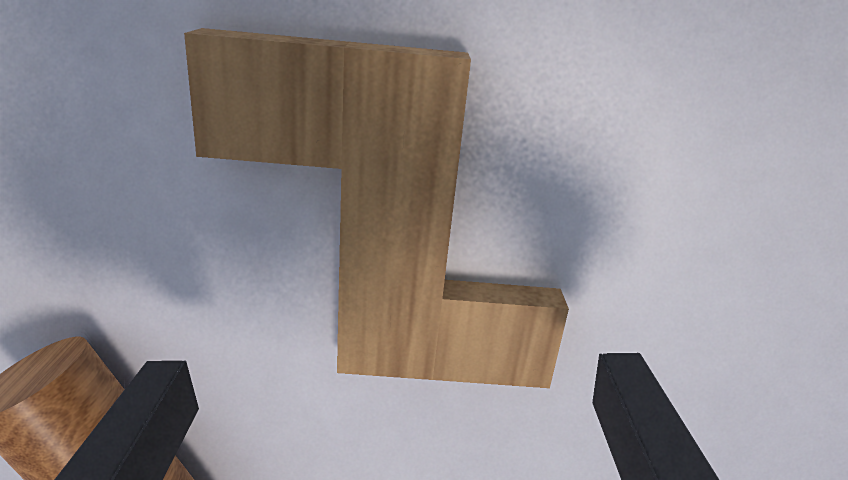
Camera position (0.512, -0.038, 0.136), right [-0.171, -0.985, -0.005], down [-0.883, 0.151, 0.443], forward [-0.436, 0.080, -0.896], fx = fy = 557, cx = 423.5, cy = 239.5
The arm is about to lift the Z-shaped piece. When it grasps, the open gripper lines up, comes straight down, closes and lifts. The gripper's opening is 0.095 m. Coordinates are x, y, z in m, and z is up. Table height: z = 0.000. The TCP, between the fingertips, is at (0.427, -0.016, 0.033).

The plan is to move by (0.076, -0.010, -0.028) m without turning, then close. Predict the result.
It slips out as the fingers close.

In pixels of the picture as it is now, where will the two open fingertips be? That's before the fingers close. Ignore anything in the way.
(161, 27) and (593, 16)

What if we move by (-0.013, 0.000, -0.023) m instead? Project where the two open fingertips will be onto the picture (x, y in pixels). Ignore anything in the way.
(239, 367) and (575, 361)
